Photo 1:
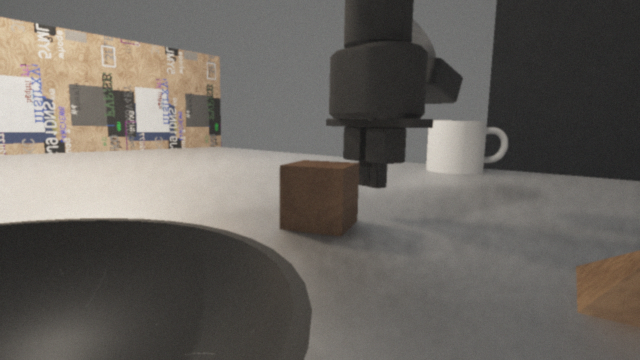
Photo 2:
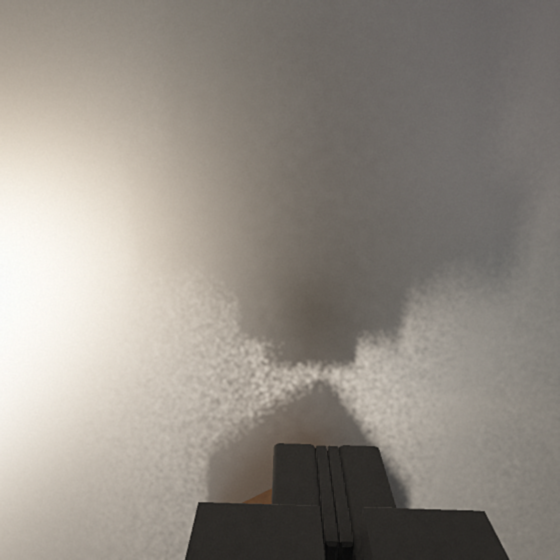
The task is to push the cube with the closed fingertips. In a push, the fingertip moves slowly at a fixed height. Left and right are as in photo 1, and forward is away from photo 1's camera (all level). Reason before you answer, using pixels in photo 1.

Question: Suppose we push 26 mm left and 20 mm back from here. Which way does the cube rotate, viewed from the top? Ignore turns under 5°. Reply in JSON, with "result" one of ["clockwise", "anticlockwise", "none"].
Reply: Center of mass: (321, 194)
Path: (371, 186) to (338, 189)
The line of the push goes through the center of mass.
The fingertip meets that side 34° from head-on, so it slides along it, and the force ends up left of the center of mass.
That turns it clockwise.
Answer: {"result": "clockwise"}
